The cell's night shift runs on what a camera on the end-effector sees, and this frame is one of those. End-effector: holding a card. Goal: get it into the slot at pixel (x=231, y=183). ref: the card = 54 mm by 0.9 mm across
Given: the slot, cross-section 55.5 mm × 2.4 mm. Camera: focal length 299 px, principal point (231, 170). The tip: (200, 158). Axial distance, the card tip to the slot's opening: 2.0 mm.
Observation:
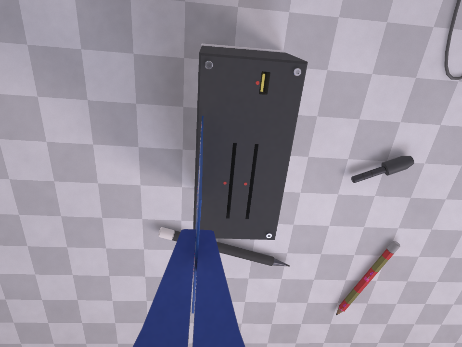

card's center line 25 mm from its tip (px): (199, 178)
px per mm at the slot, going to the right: 1.5
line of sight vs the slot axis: 29.1 deg
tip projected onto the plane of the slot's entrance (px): (200, 157)
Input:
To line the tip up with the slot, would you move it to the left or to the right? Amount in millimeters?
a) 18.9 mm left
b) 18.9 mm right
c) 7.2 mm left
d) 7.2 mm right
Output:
b
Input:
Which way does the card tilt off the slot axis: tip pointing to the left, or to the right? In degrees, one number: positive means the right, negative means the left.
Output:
-0.9
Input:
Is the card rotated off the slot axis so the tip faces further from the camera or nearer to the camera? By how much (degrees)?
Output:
1.5 deg nearer
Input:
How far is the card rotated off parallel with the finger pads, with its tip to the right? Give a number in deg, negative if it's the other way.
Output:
-1.1
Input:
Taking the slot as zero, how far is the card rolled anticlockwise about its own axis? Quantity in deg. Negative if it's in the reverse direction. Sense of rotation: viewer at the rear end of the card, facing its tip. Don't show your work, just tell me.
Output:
-1.1
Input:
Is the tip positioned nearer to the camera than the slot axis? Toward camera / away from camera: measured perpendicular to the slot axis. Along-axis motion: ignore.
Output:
yes
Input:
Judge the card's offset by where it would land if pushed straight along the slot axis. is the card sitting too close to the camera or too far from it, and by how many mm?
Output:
too close to the camera, 18.9 mm
